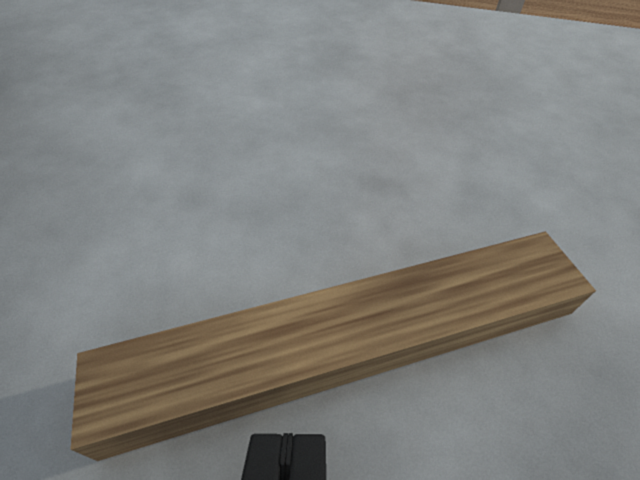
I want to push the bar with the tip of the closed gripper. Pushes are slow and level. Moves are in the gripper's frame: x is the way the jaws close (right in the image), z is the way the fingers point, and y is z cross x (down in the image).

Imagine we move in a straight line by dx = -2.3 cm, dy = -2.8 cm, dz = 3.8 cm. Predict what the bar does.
It slides, and turns clockwise by about 20° (seen from above).

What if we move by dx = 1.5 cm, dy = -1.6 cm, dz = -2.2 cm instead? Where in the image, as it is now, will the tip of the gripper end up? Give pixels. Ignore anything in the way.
(330, 474)

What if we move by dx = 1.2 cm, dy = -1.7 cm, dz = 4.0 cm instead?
(320, 358)
